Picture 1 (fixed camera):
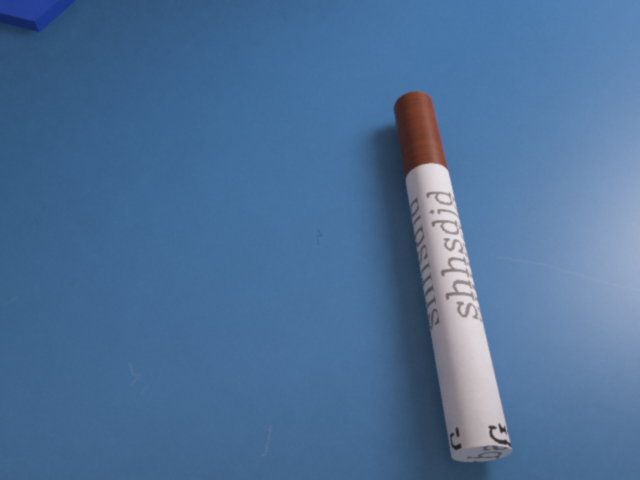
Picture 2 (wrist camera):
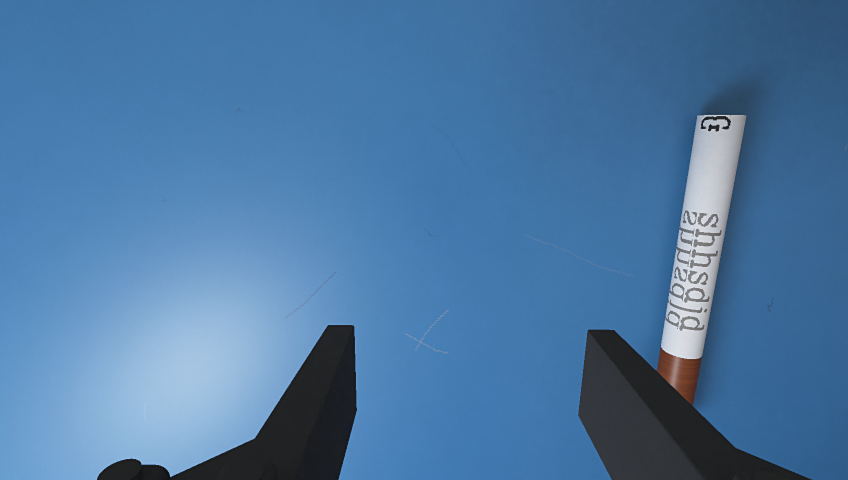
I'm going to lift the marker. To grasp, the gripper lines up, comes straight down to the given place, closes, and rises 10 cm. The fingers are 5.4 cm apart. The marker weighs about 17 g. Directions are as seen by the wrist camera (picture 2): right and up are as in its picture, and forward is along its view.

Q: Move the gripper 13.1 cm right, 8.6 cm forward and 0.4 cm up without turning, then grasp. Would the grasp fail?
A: Yes
